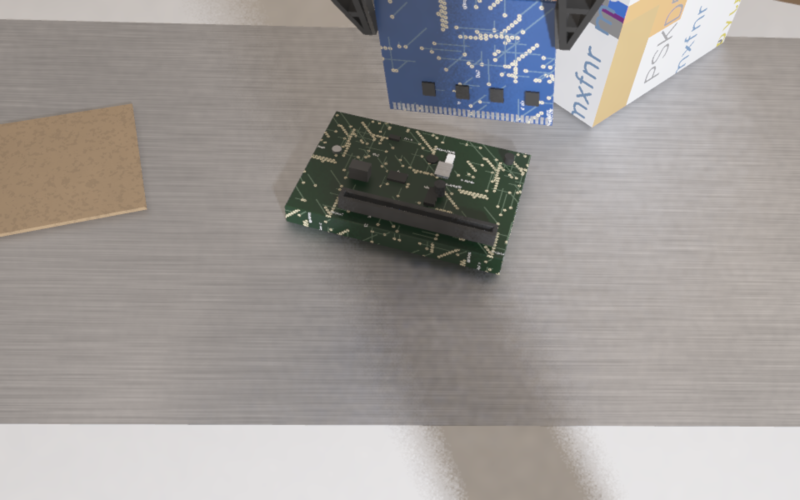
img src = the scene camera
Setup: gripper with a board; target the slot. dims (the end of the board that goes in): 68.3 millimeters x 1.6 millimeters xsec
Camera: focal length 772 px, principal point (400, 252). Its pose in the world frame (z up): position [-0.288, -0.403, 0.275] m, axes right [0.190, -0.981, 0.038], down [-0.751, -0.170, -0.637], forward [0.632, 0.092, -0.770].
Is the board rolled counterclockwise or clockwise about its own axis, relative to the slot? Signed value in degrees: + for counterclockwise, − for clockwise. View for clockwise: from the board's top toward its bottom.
0

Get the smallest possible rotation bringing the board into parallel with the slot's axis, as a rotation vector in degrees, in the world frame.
[9, 1, 0]

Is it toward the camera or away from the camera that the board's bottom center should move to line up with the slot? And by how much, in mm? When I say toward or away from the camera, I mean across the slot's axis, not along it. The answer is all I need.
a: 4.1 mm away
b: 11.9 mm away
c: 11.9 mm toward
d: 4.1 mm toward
c

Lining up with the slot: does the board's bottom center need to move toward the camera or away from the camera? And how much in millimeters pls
toward, 11.9 mm

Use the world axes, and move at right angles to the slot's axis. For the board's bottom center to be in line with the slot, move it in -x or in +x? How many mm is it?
-x, 13.3 mm

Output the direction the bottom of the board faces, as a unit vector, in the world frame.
[0.01, -0.15, -0.99]

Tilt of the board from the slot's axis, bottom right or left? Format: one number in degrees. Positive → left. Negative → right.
-9

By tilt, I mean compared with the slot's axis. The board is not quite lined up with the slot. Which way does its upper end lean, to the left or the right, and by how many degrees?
To the left, 9°

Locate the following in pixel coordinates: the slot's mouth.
(417, 211)

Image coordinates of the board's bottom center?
(469, 116)

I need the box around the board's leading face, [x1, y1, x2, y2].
[393, 107, 549, 125]

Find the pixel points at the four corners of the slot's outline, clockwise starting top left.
(345, 191), (493, 226), (491, 231), (343, 195)

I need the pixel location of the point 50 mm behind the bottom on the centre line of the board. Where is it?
(463, 9)

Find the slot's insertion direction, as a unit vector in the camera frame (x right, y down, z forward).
[-0.04, 0.64, 0.77]

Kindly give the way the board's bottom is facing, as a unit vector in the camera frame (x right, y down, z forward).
[0.11, 0.64, 0.76]

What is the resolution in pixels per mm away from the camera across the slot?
1.6

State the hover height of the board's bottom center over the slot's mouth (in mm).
47.8 mm

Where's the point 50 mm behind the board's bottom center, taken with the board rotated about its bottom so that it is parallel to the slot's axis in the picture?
(483, 9)

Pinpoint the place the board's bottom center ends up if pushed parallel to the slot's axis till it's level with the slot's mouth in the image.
(458, 196)

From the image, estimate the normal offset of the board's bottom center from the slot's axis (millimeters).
21.4 mm
